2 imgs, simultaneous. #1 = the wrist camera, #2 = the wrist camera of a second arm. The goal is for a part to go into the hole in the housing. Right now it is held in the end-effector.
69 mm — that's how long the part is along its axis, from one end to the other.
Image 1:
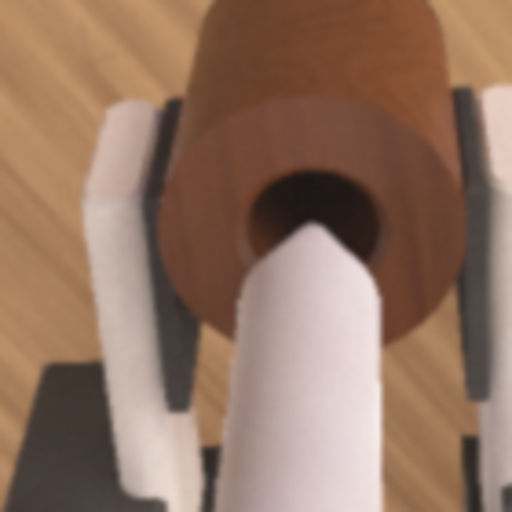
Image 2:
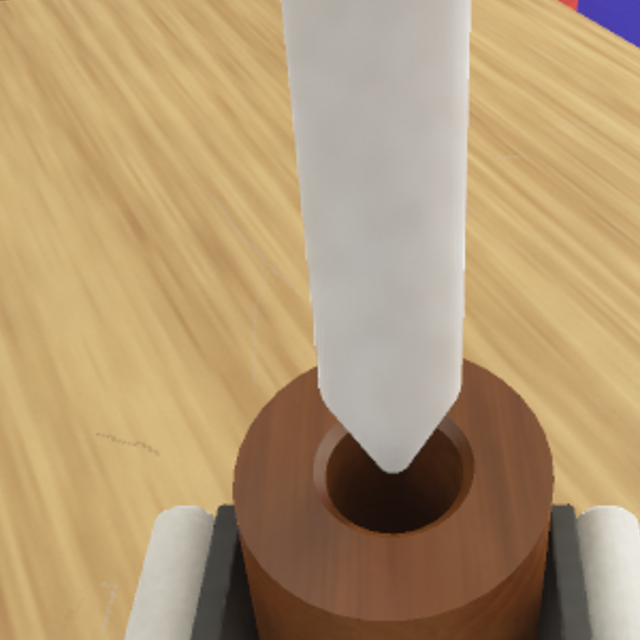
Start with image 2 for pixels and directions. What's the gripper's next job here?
It's lined up and straight, so slide it straight in.
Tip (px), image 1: (312, 239)
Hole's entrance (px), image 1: (312, 234)
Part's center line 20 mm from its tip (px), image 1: (304, 389)
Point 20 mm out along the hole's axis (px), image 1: (305, 383)
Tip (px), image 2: (393, 458)
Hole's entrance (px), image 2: (394, 464)
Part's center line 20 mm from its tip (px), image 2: (386, 265)
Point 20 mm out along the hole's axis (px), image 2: (386, 273)
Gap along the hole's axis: 0.7 mm
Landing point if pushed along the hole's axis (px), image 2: (394, 464)
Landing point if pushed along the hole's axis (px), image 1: (312, 234)
